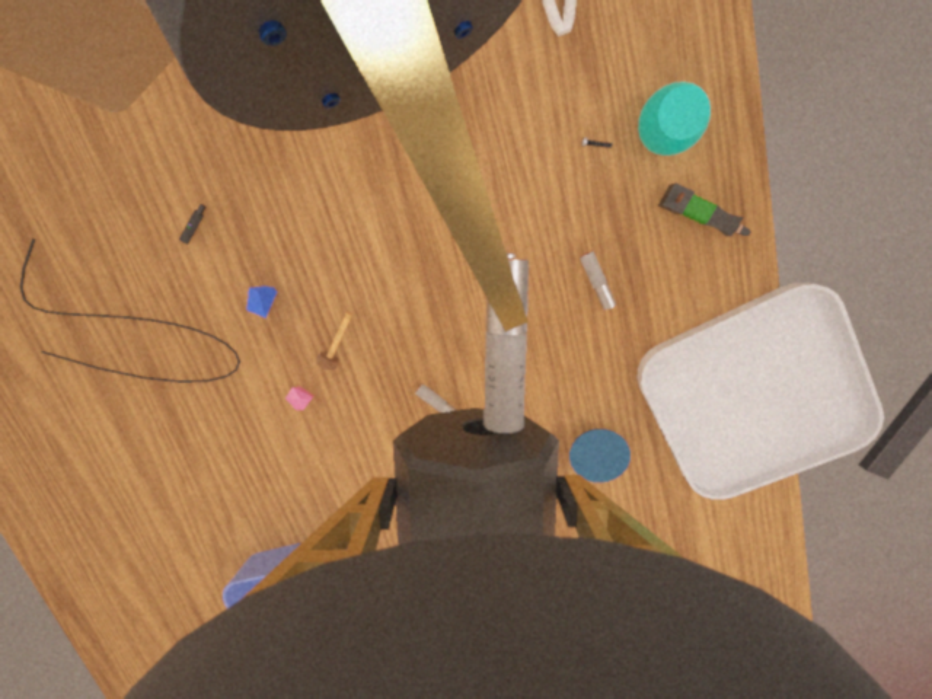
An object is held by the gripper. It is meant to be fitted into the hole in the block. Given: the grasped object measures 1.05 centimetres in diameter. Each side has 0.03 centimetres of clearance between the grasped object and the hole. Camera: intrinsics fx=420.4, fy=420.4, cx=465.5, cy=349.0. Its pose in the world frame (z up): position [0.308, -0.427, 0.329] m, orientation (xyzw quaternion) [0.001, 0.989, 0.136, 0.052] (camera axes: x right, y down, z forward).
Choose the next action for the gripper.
Move the object 6 mm left and 3 mm to the far side. Then slide it straight in.

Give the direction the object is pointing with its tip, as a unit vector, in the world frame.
[0.01, 1.00, 0.07]

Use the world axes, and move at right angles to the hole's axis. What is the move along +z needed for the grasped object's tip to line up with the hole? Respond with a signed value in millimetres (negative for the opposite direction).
-3

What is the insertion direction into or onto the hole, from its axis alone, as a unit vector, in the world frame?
[0.00, 1.00, 0.06]

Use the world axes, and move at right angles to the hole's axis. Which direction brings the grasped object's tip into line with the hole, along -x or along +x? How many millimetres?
+x, 6 mm

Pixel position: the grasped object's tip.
(503, 426)

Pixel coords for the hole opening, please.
(482, 426)

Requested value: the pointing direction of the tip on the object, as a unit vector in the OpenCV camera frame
[0.00, 0.98, 0.21]

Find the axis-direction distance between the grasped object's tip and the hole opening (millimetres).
1 mm

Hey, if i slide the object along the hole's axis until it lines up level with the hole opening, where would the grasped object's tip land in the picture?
(503, 431)

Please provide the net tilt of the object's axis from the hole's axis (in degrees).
1°
